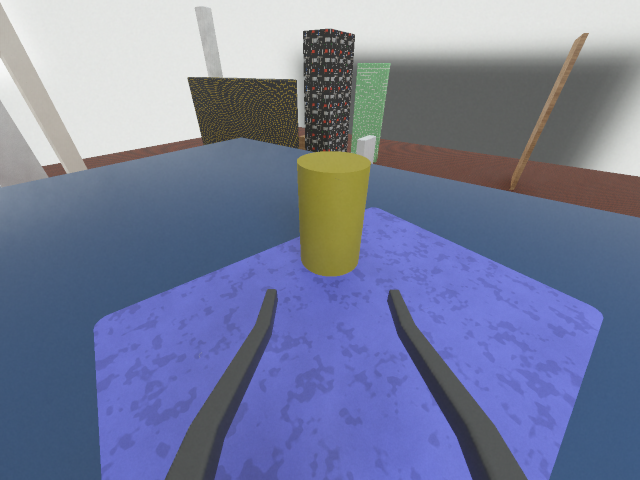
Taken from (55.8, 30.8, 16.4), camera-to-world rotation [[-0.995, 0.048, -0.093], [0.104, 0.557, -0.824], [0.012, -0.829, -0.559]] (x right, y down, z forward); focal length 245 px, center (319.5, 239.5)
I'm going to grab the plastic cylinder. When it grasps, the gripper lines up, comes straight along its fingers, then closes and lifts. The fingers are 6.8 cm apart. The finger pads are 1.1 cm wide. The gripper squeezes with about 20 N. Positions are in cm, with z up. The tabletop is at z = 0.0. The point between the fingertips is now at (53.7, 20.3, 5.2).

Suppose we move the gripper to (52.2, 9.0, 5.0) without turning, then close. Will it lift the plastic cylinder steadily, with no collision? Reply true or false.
true

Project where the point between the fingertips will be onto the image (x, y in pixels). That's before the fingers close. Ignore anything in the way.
(330, 211)

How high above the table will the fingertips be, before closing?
5.0 cm

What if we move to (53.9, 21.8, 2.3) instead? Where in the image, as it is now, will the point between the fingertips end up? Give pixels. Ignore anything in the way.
(331, 345)

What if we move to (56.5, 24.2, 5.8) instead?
(287, 353)

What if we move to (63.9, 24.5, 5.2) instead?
(117, 382)
